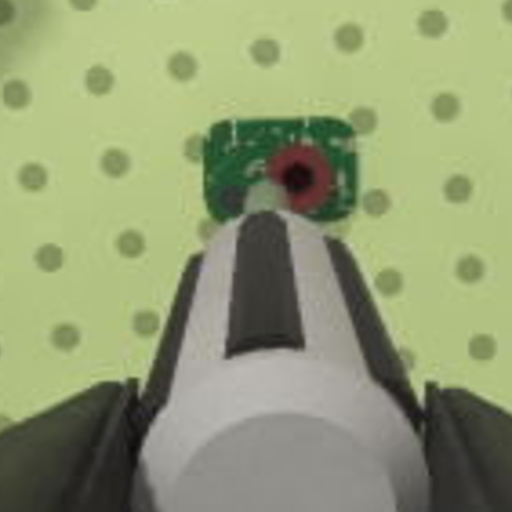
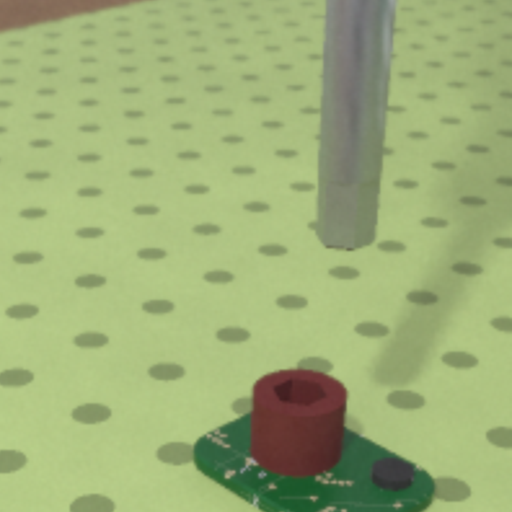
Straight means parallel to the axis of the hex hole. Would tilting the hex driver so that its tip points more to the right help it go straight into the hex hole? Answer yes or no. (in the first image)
yes
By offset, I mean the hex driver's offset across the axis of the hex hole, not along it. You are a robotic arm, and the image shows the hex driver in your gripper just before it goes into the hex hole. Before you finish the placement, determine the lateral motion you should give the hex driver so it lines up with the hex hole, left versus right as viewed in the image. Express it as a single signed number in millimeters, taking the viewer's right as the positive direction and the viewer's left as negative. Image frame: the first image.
+7.3 mm
